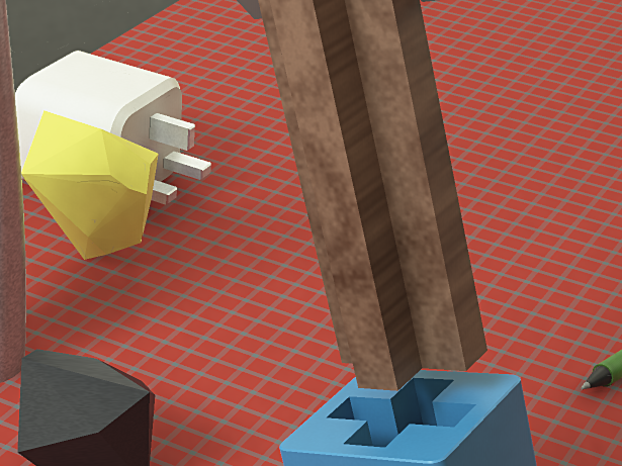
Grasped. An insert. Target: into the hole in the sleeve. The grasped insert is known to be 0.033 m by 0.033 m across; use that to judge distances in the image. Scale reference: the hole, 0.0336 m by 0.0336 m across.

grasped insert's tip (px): [413, 356]
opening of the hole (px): [399, 411]
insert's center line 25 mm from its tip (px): [392, 258]
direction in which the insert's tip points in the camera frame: [0.25, 0.89, 0.37]
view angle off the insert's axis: 65.8 degrees
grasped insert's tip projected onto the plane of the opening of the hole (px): [420, 390]

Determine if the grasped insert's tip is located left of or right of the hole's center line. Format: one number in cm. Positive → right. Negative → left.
0.6

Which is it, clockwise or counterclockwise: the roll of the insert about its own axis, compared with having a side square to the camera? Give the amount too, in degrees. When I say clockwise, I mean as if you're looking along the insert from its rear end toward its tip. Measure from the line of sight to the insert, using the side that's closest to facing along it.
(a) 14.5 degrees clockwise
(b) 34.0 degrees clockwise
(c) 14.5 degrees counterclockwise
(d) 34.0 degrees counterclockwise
b

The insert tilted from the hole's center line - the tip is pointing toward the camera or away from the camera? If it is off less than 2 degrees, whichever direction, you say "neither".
neither

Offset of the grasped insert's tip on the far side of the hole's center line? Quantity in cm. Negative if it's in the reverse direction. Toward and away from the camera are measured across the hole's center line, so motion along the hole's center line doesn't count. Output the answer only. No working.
0.9

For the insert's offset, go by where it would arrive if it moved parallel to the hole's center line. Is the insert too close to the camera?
No.

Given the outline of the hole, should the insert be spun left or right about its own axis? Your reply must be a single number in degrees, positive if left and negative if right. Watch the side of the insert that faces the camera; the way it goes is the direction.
-1.0

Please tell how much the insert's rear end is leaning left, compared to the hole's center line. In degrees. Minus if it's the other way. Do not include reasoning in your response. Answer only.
0.1
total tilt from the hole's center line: 1.0 degrees
